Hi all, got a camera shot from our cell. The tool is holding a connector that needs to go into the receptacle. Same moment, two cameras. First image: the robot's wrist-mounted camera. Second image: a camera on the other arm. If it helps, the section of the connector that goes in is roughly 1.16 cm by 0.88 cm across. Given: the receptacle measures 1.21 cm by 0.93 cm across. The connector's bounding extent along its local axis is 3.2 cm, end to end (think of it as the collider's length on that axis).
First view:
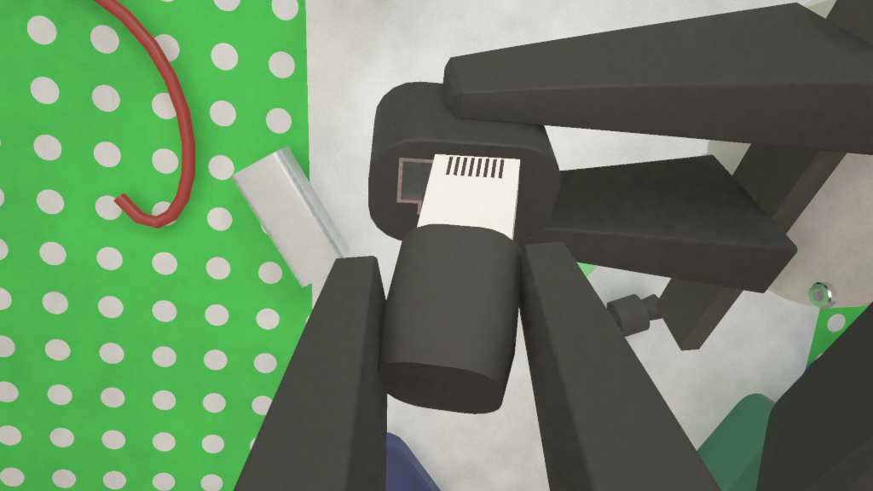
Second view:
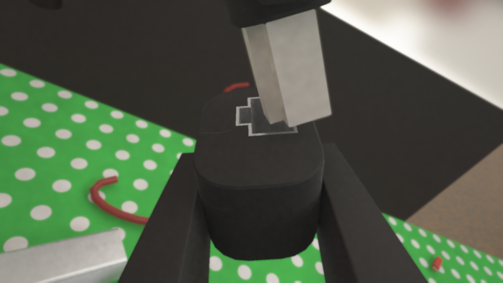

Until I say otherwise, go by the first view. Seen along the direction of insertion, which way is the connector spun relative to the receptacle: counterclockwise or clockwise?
It's spun counterclockwise.
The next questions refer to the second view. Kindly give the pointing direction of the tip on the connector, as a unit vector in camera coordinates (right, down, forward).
[0.25, 0.87, 0.43]
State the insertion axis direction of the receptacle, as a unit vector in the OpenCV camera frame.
[0.06, 0.80, 0.60]
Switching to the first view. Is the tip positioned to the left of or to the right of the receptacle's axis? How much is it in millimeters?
Right, 5.3 mm
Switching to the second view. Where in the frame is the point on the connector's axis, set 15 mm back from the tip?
(279,14)
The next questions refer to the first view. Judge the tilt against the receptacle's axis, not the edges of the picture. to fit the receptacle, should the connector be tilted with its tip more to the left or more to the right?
left
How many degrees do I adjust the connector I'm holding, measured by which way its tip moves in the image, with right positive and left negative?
-13°
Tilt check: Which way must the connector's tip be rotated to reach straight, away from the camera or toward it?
The tip must be rotated 9° away from the camera.
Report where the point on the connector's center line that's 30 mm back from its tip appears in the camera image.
(443,372)
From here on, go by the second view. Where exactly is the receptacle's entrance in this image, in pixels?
(270,113)
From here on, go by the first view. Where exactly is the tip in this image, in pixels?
(477,172)
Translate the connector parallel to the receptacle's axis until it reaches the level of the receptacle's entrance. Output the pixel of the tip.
(475,160)
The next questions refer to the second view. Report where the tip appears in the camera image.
(298,110)
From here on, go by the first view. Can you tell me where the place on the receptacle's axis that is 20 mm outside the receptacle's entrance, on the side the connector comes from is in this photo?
(448,281)
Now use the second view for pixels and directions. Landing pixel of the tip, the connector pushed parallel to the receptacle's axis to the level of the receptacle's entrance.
(298,125)
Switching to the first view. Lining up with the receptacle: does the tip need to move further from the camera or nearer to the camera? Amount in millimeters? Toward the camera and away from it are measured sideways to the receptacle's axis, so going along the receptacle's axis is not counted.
Further, 3.4 mm
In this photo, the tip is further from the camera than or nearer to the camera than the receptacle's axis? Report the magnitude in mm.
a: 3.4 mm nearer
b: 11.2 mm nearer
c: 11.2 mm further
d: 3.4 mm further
a
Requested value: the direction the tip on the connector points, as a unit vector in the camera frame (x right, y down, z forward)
[0.16, -0.79, 0.59]
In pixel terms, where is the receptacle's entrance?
(442,183)
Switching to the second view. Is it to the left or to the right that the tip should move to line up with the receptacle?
Left
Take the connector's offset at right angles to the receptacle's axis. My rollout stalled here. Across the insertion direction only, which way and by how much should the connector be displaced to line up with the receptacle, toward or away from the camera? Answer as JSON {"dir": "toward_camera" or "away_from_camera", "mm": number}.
{"dir": "away_from_camera", "mm": 4.0}
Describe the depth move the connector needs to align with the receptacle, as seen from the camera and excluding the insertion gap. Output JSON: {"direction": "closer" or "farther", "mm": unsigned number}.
{"direction": "farther", "mm": 4.0}
